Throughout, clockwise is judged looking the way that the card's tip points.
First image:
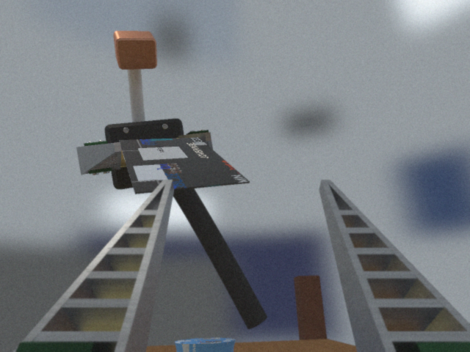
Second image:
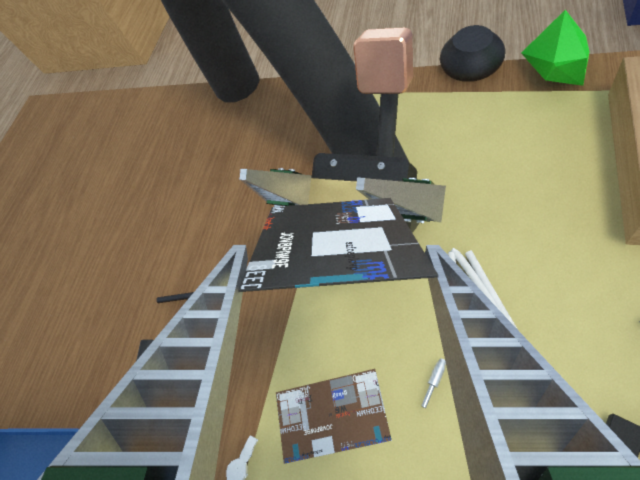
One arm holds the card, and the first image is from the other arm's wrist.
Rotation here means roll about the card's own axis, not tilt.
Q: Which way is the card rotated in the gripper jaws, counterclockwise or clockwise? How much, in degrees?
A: 5° counterclockwise
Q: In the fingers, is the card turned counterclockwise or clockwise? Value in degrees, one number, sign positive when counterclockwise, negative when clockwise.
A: 5
